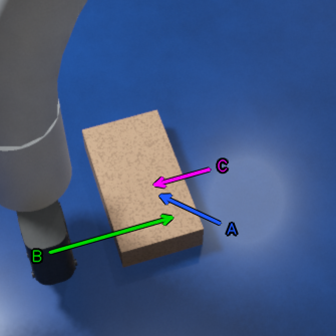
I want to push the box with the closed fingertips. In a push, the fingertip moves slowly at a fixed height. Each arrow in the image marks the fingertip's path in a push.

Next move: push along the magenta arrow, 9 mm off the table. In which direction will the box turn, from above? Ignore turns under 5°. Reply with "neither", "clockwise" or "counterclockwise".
neither

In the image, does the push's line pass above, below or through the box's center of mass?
Through it

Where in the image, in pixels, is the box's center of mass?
(140, 185)

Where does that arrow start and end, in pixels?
From (208, 169) to (155, 184)
